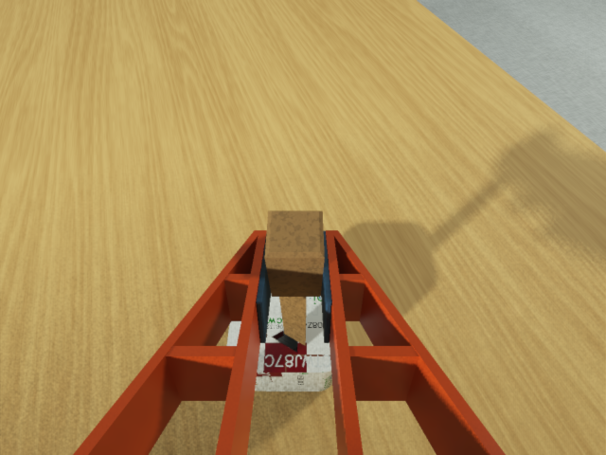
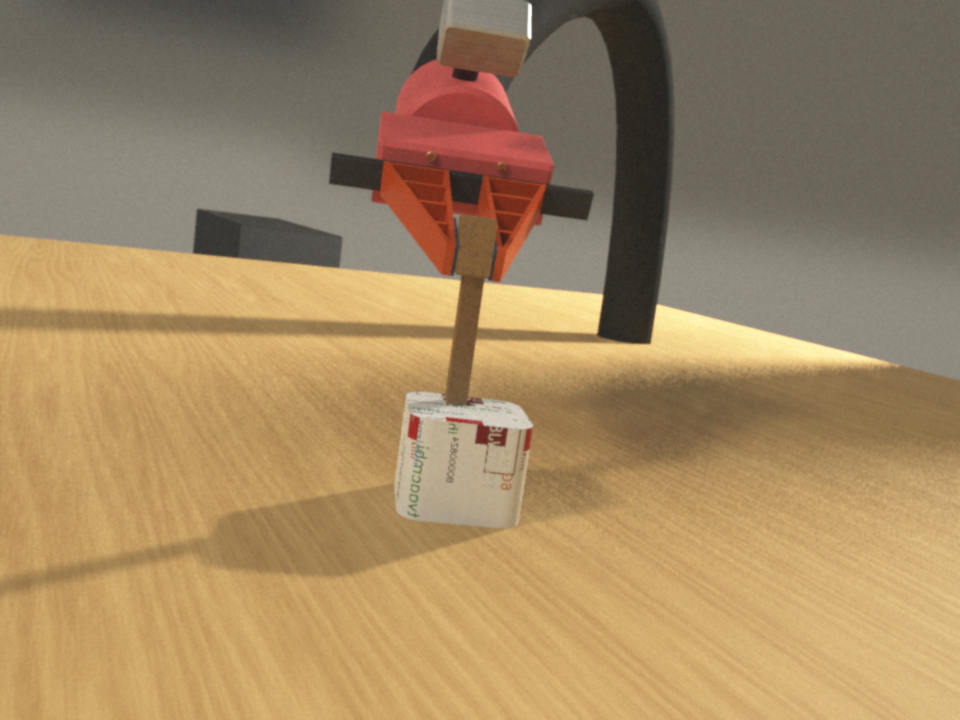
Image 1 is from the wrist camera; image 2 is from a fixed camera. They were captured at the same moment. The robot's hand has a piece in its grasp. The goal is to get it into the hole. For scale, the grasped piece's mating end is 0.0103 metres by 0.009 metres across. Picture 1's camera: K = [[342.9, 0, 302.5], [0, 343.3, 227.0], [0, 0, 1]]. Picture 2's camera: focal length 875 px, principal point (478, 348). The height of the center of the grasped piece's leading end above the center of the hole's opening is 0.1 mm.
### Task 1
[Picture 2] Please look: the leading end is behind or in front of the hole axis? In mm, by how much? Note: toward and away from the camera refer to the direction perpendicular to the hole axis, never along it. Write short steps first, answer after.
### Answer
Picture 2: leading end at (452, 402), hole at (461, 403)
Picture 1: leading end at (298, 333), hole at (288, 336)
Let g be the gap along the axis, d the offset away from picture 2's camera, and s the offset to the right in picture 2
s ≈ -3.8 mm
In picture 2 it looks -0.2 mm out along the axis: 0.98 g + 0.22 d = -0.2
In picture 1 it looks 0.6 mm out along the axis: 0.31 g - 0.92 d + 0.24 s = 0.6
Solving: g = 0.2 mm, d = -1.6 mm
Answer: in front, 1.6 mm

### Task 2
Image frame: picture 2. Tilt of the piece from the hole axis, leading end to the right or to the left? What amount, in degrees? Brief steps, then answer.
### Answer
Leading end at (452, 402)
50 mm back along its center line: (469, 282)
If it were straight, that would be at (469, 282)
The difference has a component of 0.0 px to the right
At about 2.48 px/mm, that's 0.0 / 2.48 = 0.0 mm
Its back end leans asin(0.0 / 50) = 0° that way
Answer: 0°
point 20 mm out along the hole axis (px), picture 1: (287, 319)
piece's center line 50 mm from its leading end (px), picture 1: (296, 280)
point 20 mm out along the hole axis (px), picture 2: (468, 356)
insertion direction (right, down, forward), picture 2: [-0.14, 0.98, 0.15]
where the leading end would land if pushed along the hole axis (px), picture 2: (452, 403)
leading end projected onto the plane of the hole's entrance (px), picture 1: (298, 333)
